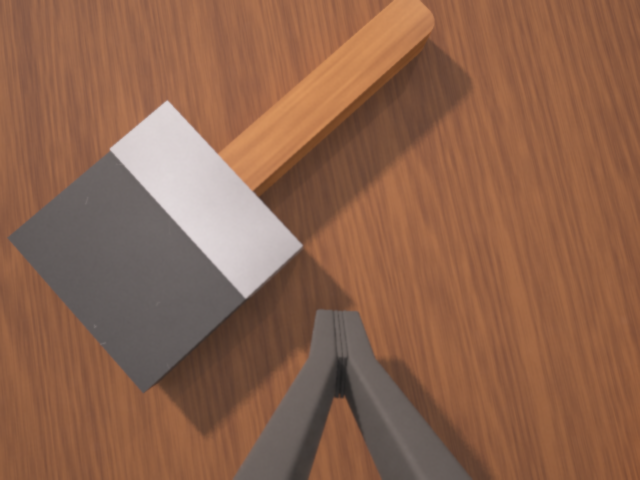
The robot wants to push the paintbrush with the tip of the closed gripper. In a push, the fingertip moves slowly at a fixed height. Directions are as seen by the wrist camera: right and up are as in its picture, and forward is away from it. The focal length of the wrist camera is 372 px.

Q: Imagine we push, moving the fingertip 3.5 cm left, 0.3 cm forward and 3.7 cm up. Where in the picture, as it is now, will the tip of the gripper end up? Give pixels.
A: (238, 221)

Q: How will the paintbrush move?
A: It slides along with almost no turn.
